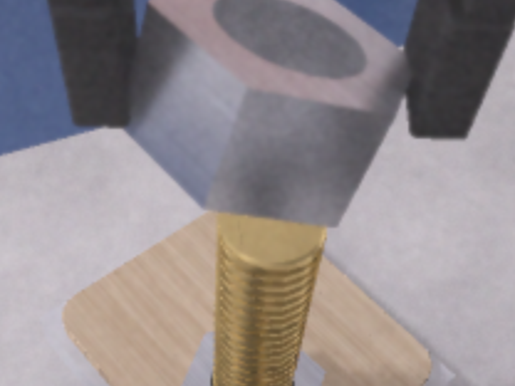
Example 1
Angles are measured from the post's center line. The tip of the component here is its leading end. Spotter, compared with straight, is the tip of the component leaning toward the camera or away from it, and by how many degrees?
Toward the camera, 15°
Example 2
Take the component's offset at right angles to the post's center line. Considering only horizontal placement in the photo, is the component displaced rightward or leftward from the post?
It's displaced leftward.
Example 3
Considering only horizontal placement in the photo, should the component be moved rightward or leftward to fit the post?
It should be moved rightward.
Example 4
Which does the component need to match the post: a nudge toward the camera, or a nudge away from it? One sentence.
It needs a nudge away from the camera.
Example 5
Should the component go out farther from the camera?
Yes
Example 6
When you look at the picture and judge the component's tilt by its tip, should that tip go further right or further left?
The tip should go further right.
